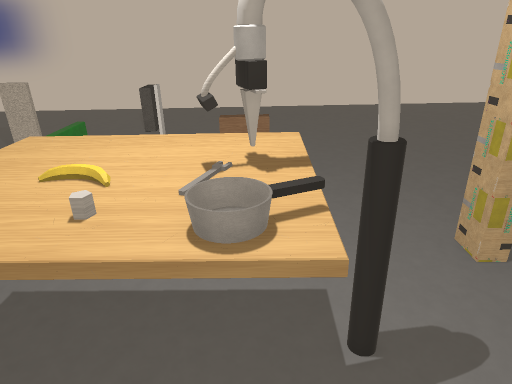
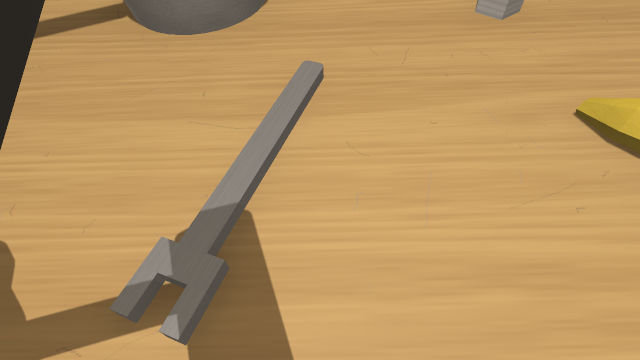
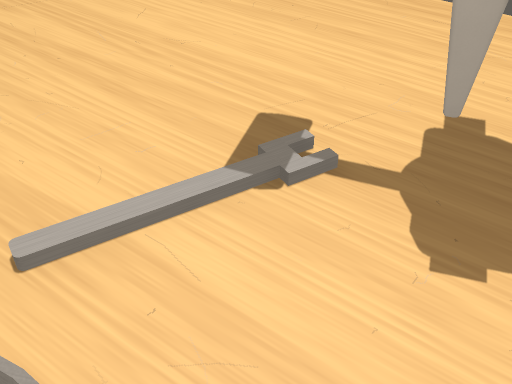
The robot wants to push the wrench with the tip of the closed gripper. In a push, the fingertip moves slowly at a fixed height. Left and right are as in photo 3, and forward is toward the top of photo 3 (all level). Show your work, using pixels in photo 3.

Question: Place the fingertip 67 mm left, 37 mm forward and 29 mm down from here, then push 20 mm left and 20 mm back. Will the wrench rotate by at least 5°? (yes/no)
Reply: Center of mass: [199, 190]
Path: [316, 122] to [285, 140]
Looking along the push, its line passes 1 mm right of the center of mass.
That leaves almost no lever to turn it.
Answer: no
